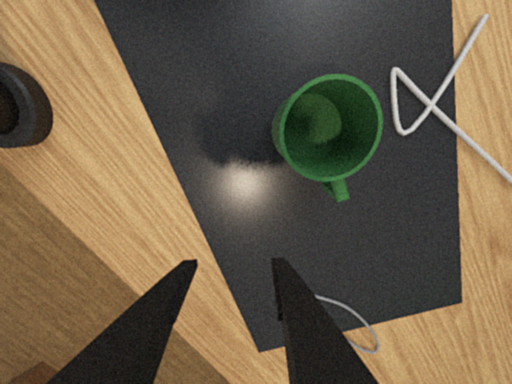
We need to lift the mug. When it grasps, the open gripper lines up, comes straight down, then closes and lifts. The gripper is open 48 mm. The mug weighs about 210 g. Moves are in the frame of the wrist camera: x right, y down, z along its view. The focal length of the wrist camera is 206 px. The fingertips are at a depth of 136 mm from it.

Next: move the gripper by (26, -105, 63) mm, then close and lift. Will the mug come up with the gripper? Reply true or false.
true

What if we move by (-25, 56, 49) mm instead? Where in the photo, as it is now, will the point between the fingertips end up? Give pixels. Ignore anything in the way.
(211, 306)

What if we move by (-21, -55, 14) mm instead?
(207, 178)

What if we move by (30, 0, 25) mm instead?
(275, 250)

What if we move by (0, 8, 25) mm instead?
(237, 261)

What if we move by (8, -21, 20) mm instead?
(247, 225)

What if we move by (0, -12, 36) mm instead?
(238, 233)

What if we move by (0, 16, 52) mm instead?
(240, 260)

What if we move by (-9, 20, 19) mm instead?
(224, 279)
